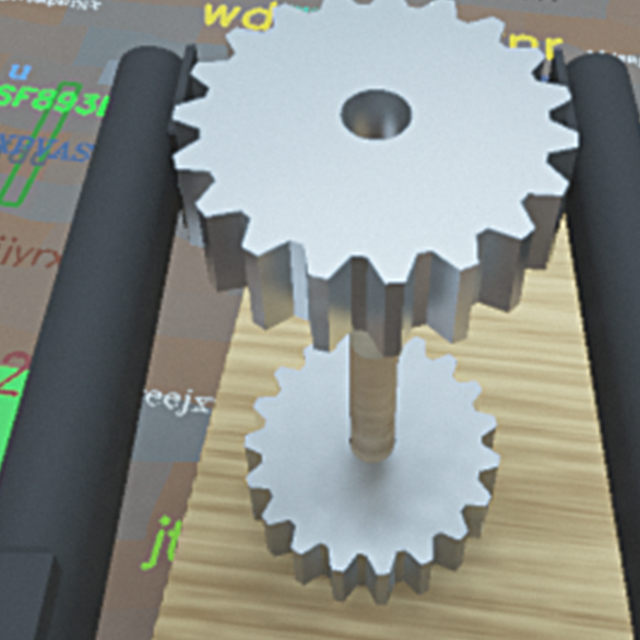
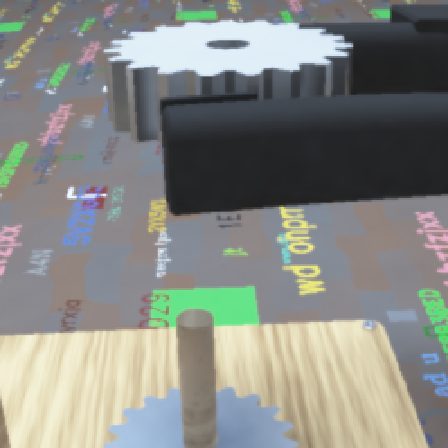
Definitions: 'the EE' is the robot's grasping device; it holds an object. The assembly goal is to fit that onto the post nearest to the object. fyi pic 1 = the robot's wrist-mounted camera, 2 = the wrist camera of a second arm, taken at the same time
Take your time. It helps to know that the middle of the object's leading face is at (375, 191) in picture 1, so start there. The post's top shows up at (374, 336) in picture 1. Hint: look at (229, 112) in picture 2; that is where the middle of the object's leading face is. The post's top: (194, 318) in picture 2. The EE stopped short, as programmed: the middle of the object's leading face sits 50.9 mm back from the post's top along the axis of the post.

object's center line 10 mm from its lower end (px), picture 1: (375, 141)
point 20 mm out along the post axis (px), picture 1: (375, 269)
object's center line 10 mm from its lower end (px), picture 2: (228, 67)
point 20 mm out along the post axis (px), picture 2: (191, 243)
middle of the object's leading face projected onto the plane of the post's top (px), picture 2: (233, 314)
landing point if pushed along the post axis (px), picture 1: (371, 384)

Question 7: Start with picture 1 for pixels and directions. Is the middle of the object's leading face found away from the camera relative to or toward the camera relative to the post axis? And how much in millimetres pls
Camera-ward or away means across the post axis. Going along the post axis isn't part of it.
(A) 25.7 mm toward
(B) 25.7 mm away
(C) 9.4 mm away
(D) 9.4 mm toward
D

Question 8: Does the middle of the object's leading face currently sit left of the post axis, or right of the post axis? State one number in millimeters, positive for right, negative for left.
-0.3

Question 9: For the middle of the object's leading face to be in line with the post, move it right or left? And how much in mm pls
0.3 mm right

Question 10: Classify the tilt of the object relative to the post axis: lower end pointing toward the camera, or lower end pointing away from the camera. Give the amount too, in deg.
0°

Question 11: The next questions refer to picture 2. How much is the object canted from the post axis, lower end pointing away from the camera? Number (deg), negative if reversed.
0

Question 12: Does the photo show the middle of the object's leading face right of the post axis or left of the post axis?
right

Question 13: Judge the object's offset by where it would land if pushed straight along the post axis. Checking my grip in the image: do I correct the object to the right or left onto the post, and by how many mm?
Left, 9.4 mm
